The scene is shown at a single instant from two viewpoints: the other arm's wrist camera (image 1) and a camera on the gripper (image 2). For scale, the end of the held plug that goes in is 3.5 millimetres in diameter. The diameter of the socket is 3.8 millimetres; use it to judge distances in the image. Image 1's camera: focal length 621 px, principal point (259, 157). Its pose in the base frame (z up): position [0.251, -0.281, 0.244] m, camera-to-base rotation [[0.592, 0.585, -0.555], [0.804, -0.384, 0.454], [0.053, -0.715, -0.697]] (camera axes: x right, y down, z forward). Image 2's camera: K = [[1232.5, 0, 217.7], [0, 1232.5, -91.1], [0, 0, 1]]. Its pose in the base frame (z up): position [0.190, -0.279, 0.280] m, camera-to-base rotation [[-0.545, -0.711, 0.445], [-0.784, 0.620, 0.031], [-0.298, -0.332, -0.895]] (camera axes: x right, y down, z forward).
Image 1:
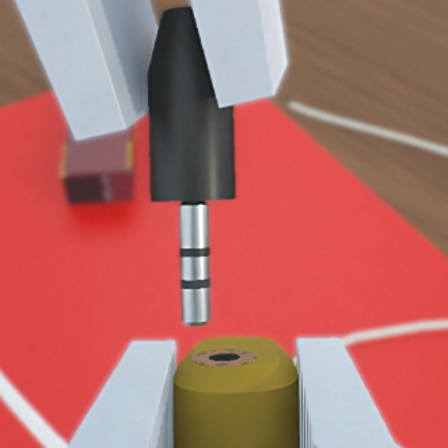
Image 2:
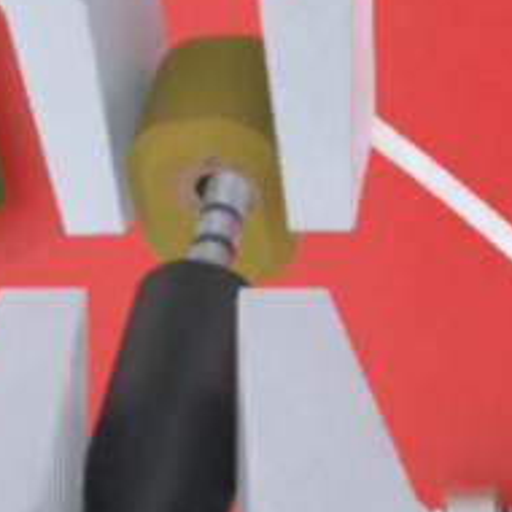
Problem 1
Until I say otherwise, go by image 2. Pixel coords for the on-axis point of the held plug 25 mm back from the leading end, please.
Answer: (170, 434)
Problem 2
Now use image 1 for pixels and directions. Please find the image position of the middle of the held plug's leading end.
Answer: (196, 323)
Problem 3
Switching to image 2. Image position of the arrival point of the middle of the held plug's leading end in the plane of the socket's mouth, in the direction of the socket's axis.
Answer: (238, 146)
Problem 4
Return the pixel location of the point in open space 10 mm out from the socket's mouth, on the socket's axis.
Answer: (194, 271)
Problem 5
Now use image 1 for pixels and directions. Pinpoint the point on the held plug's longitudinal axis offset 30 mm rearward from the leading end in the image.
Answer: (190, 62)
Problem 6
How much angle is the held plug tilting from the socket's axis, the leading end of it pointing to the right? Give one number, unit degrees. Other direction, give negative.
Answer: +1
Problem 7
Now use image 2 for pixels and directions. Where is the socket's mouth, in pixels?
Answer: (215, 190)
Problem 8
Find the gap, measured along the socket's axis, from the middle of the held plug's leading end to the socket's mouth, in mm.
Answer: 5.0 mm
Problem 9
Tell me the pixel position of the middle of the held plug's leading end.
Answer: (228, 185)
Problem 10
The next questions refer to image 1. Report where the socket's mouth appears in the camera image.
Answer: (224, 357)
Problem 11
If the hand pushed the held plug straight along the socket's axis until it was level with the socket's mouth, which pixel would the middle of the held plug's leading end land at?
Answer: (196, 369)
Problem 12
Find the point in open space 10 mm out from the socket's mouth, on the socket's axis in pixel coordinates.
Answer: (223, 274)
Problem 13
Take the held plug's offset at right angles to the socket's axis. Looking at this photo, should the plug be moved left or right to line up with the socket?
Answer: It should be moved right.
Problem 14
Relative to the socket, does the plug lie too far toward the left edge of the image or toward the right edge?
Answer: It lies too far toward the left edge.
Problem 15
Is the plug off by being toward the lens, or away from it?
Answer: Toward the lens, 4.5 mm.
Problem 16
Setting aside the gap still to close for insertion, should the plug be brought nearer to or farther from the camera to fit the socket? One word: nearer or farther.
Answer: farther
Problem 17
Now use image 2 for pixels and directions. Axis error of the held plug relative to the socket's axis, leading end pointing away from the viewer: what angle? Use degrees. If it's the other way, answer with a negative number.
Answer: +1
